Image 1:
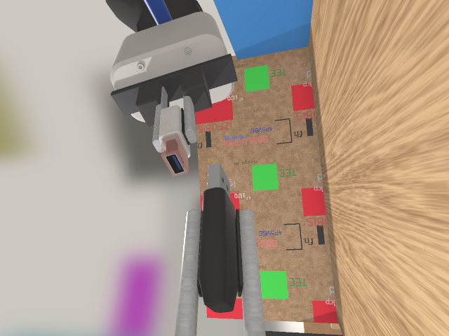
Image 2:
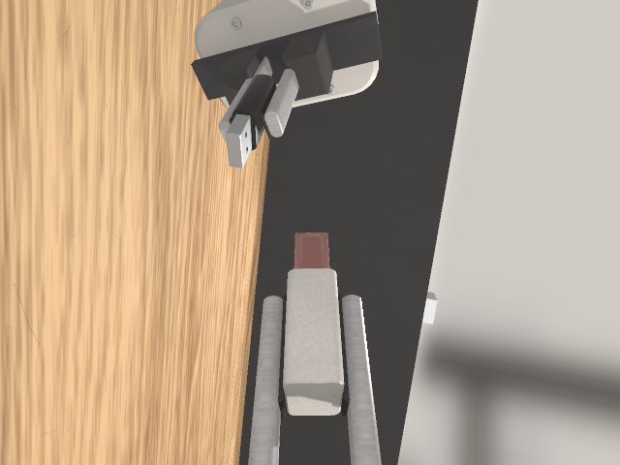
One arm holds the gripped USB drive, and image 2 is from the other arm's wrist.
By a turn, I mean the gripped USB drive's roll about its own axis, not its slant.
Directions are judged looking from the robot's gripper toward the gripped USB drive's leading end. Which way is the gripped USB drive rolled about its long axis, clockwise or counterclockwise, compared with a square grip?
Counterclockwise
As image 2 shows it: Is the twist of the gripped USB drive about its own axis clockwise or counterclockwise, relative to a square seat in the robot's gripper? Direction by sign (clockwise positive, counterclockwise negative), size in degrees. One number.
19
